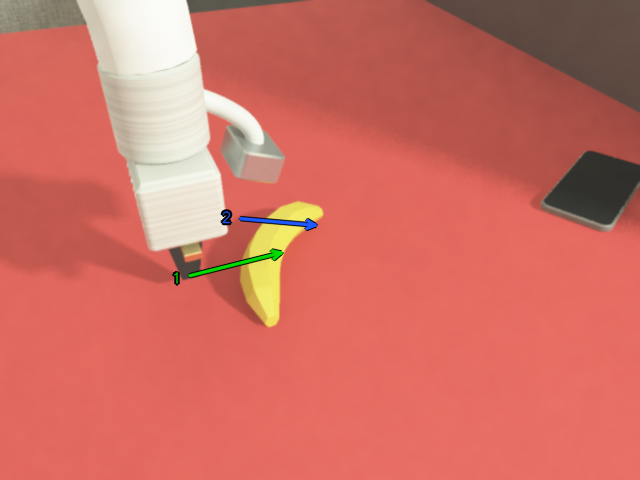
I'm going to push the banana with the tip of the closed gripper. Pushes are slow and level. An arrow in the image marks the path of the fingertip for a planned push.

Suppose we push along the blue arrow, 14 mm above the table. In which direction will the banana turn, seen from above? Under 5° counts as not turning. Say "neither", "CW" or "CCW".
CW

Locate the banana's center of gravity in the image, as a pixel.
(274, 248)
